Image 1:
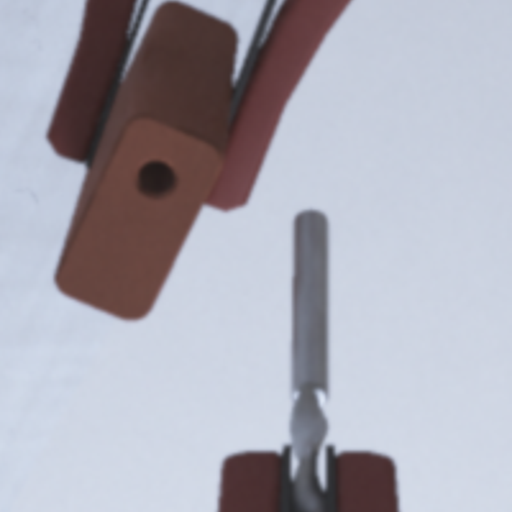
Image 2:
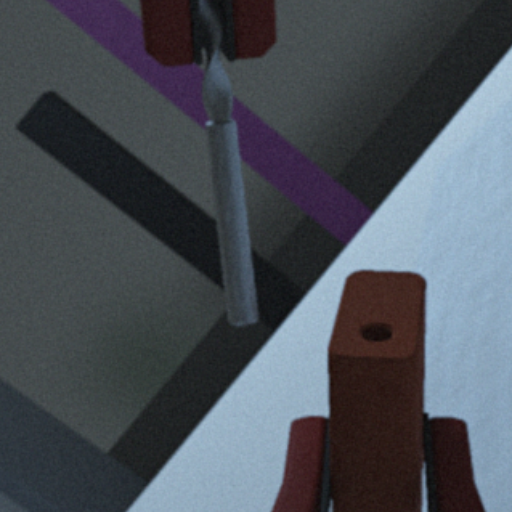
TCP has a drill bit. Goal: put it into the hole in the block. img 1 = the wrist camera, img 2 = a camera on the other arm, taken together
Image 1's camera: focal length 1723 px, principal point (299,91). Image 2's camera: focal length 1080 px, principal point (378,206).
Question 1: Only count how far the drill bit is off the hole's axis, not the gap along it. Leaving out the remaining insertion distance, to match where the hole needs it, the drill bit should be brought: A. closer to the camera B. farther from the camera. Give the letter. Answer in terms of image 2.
B
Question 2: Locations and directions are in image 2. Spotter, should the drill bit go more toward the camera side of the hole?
No
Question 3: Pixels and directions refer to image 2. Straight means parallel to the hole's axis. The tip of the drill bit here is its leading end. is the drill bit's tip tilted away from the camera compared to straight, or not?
no
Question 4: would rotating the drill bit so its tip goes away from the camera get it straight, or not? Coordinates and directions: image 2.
yes
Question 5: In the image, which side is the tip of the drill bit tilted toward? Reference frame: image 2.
Right
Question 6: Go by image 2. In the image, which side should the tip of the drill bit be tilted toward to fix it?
Left
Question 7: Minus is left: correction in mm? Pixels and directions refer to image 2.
19.6 mm
